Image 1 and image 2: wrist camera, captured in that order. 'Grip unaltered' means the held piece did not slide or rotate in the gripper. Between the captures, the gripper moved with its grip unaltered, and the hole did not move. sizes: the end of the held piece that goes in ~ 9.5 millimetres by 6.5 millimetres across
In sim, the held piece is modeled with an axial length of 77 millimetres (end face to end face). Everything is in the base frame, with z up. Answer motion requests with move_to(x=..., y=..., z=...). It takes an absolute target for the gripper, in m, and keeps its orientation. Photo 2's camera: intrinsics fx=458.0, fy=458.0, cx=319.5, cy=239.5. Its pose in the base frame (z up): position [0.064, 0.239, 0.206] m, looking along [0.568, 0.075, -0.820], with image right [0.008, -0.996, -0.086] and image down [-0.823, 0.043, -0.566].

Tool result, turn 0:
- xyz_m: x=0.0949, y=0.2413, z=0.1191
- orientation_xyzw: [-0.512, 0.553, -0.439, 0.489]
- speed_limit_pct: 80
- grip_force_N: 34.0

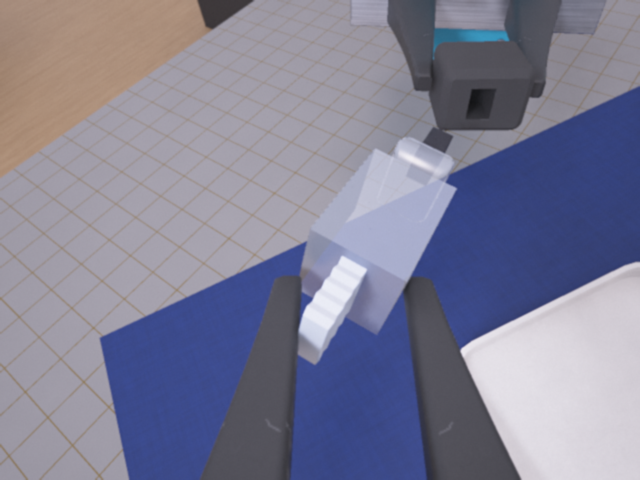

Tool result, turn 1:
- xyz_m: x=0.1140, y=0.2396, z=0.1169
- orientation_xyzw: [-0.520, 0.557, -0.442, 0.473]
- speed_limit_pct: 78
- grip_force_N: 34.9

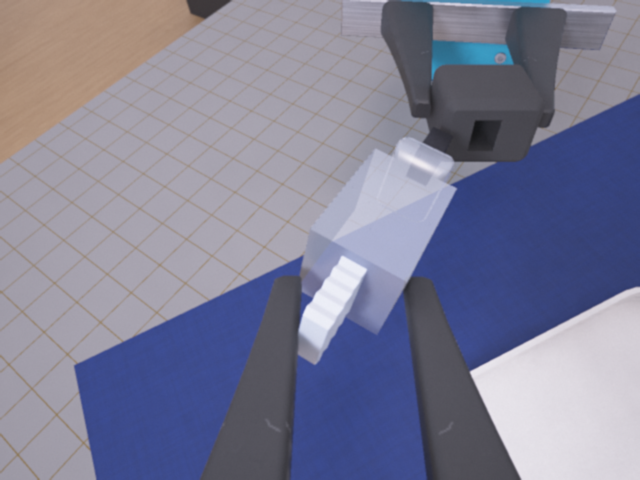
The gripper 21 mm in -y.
move_to(x=0.1140, y=0.2186, z=0.1169)
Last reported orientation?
[-0.520, 0.557, -0.442, 0.473]
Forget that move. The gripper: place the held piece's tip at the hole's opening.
move_to(x=0.1170, y=0.2253, z=0.1157)
